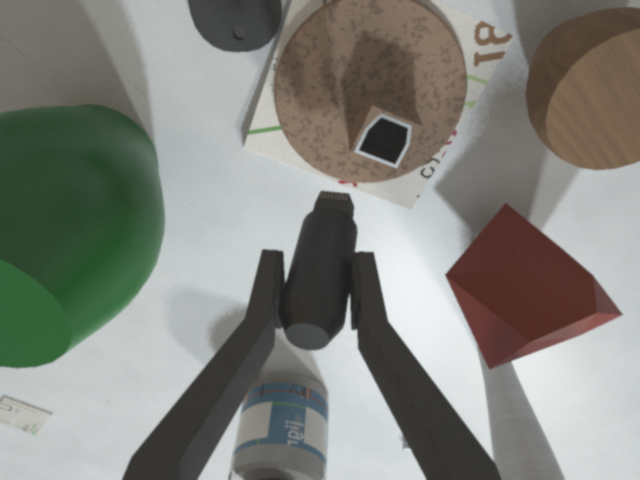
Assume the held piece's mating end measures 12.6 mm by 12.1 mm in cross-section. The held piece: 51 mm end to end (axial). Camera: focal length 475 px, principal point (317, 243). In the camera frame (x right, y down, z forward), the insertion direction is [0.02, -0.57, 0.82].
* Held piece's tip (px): (334, 206)
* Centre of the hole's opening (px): (385, 140)
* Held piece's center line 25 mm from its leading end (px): (323, 261)
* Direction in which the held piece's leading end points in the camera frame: [0.15, -0.67, 0.73]
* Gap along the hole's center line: 10 mm
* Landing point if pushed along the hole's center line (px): (334, 192)
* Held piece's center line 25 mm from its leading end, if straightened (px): (335, 253)
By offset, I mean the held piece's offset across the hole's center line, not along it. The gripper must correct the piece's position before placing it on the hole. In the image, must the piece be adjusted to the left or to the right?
To the right
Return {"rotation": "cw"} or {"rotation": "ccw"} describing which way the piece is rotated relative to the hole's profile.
{"rotation": "ccw"}
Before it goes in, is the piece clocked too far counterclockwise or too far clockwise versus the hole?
counterclockwise
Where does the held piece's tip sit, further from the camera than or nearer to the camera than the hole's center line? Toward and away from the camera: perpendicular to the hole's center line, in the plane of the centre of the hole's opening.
Further
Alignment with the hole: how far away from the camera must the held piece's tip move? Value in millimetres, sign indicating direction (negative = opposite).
-16
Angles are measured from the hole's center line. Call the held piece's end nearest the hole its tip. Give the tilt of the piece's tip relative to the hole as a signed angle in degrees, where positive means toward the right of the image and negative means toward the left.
+9°
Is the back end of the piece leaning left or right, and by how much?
Left, 9°
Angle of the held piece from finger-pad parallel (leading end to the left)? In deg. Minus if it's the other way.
-8
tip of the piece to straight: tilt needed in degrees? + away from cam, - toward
+6°
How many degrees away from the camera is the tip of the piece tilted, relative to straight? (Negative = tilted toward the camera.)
-6°
